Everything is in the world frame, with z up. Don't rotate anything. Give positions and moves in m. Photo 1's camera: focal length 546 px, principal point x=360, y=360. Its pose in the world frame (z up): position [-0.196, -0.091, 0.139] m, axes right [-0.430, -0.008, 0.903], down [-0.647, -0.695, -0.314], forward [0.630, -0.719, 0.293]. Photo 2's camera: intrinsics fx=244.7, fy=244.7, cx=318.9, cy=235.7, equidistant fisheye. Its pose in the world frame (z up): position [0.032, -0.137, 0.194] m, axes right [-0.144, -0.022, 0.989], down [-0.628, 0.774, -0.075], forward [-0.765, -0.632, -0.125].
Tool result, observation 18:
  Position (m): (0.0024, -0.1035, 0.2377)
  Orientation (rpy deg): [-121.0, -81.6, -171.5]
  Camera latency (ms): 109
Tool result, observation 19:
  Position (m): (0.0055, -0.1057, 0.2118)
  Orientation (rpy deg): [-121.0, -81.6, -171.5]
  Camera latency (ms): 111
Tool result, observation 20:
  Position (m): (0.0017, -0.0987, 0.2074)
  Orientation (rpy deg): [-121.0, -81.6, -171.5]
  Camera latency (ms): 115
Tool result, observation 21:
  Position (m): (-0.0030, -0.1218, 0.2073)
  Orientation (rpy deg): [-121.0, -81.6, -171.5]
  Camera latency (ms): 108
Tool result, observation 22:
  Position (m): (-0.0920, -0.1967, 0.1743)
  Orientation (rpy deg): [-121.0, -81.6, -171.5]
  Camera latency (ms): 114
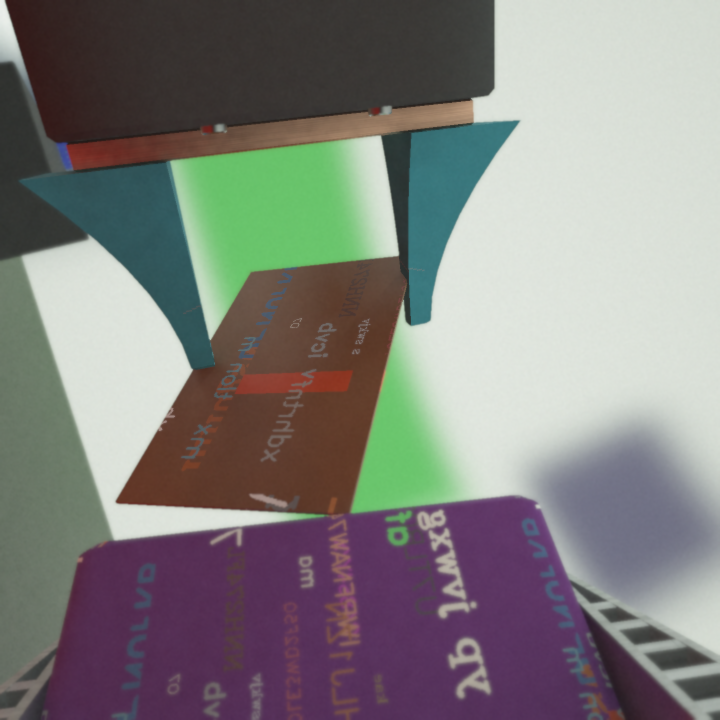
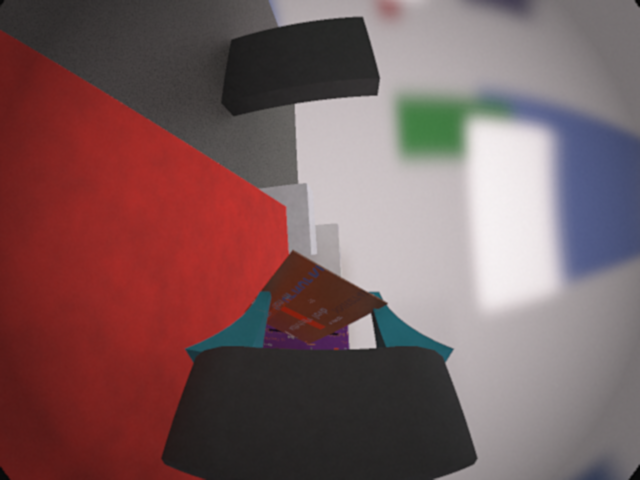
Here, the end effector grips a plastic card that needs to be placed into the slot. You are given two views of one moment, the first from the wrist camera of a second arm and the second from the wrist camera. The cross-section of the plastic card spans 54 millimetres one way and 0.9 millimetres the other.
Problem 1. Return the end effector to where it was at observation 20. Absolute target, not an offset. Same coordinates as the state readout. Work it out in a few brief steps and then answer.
Now at (-0.0920, -0.1967, 0.1743)
Move by (0.0937, 0.0980, 0.0331)
x: -0.0920 + 0.0937 = 0.0017
y: -0.1967 + 0.0980 = -0.0987
z: 0.1743 + 0.0331 = 0.2074
Answer: (0.0017, -0.0987, 0.2074)
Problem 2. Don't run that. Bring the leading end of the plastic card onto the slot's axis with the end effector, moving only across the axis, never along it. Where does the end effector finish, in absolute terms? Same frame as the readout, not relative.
(-0.0983, -0.1996, 0.1939)
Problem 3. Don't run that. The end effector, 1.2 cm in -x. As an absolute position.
(-0.1040, -0.1967, 0.1743)
